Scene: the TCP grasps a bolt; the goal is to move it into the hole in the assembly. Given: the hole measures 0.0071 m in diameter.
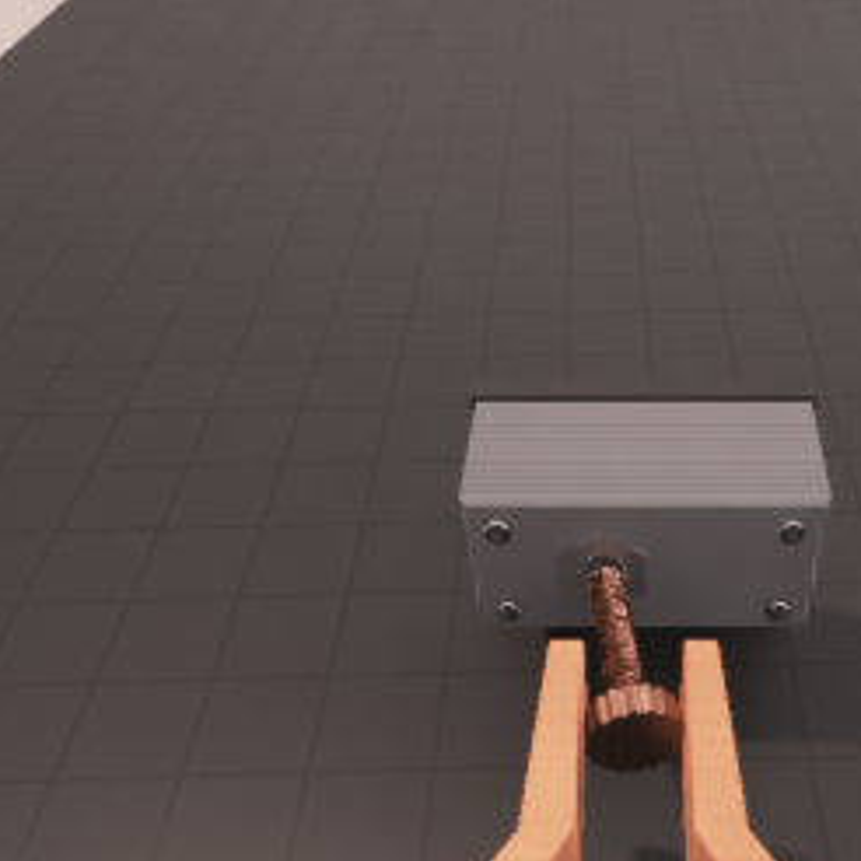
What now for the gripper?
Tilt the bolt's tail end 9 degrees to the left, pivoting on its leading end. Shift the bolt 0.5 mm to the left. Then push it straight in.
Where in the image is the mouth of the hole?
(602, 575)
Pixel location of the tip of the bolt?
(605, 579)
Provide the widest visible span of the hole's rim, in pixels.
44 px
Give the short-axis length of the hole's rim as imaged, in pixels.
32 px
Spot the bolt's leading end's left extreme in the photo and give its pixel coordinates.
(587, 580)
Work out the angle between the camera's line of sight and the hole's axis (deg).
44 degrees
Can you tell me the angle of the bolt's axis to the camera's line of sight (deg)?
45 degrees
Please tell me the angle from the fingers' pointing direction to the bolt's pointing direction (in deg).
9 degrees
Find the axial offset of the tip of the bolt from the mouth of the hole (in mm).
0.6 mm
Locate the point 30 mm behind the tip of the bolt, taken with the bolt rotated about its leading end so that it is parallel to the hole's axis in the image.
(601, 728)
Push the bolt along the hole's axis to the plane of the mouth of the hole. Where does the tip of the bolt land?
(605, 577)
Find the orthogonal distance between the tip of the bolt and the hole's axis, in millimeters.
0.6 mm
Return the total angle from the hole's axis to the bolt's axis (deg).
9 degrees
